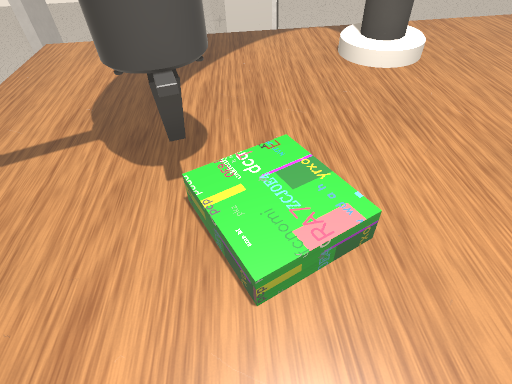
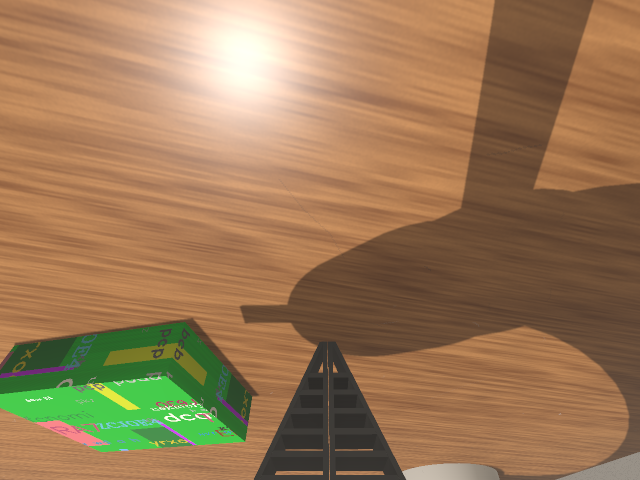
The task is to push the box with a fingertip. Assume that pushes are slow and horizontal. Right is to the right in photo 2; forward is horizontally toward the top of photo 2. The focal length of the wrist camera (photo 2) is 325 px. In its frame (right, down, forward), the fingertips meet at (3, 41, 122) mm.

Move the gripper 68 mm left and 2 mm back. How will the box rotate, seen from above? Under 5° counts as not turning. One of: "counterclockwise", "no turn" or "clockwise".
counterclockwise

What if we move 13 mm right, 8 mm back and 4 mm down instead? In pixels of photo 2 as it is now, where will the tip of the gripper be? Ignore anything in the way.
(358, 351)
